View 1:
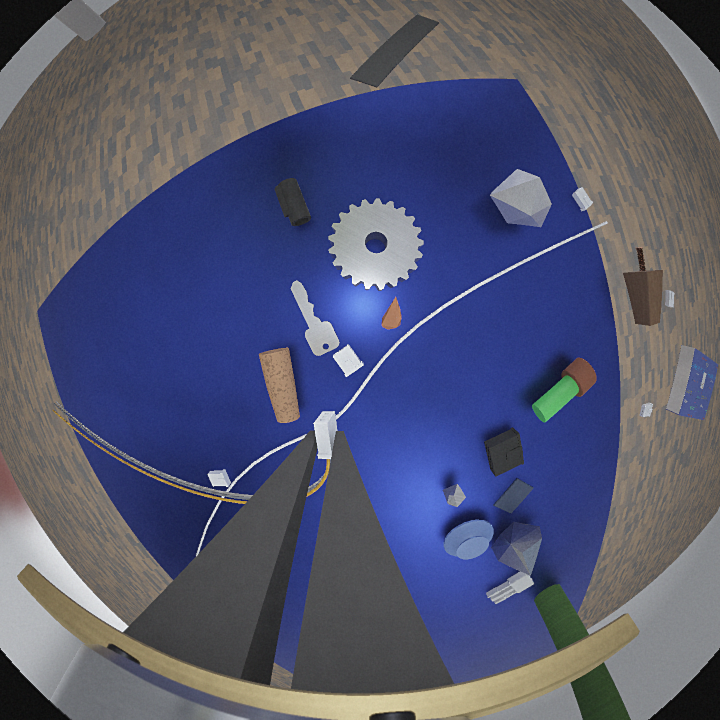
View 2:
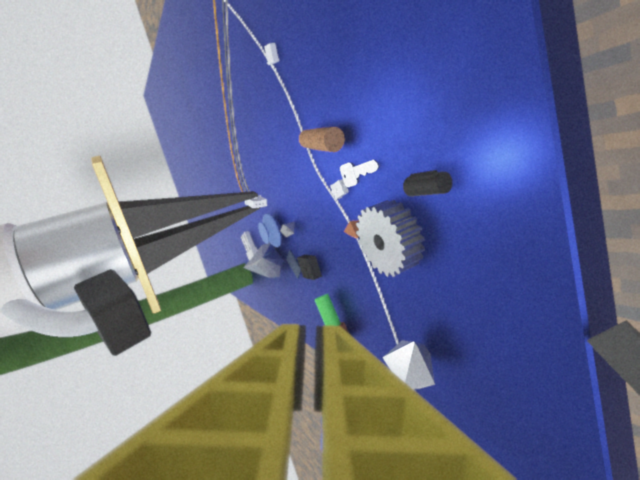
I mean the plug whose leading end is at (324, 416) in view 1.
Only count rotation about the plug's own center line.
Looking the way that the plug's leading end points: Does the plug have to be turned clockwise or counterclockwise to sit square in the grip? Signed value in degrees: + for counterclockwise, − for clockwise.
-9.6

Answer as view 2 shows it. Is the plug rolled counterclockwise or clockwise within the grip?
clockwise

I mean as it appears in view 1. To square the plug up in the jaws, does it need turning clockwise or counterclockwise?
counterclockwise
